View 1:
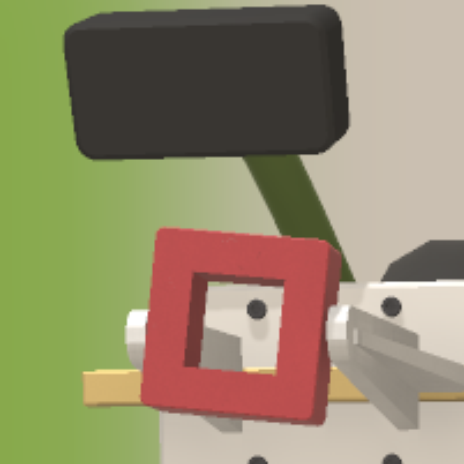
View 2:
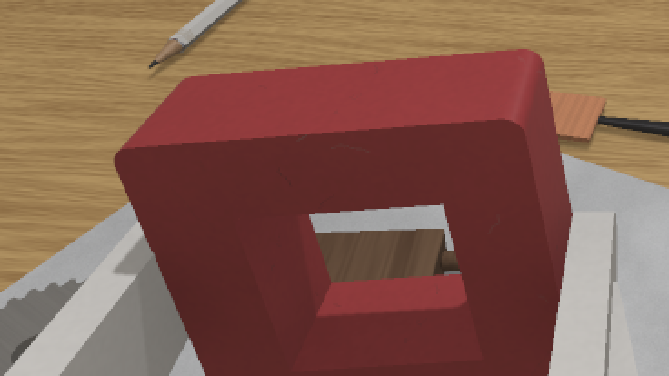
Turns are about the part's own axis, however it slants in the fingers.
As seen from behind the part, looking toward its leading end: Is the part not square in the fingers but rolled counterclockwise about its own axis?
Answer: yes
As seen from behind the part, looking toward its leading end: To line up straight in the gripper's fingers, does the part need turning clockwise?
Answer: yes
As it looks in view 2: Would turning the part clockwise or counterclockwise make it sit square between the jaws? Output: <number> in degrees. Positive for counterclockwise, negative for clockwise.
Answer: -6
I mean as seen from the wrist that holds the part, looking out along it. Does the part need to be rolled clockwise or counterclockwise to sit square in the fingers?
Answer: clockwise
